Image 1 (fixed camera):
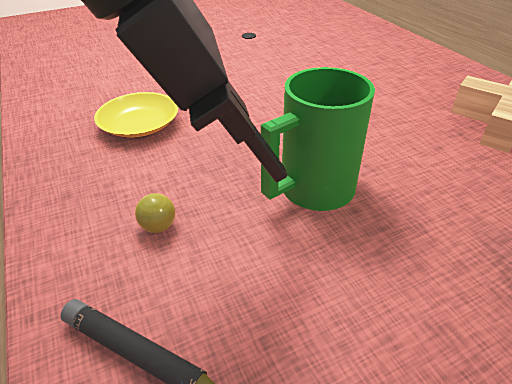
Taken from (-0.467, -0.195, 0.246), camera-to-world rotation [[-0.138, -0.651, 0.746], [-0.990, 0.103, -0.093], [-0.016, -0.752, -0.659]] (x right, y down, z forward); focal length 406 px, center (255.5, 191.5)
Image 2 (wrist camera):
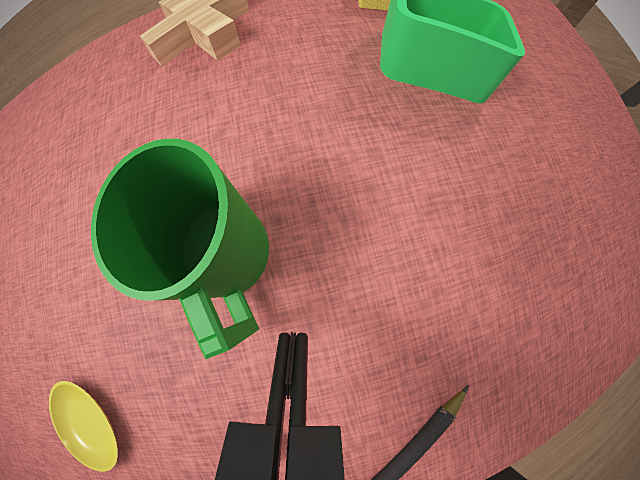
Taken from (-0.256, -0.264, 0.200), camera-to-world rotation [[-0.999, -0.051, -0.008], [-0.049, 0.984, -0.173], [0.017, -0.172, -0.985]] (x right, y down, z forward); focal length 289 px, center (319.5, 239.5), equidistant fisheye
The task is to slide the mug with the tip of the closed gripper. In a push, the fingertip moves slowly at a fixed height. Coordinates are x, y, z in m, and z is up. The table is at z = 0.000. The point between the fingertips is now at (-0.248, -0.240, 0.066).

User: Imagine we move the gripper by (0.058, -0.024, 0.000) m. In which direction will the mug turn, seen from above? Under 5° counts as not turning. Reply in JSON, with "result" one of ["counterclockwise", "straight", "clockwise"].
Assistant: {"result": "clockwise"}
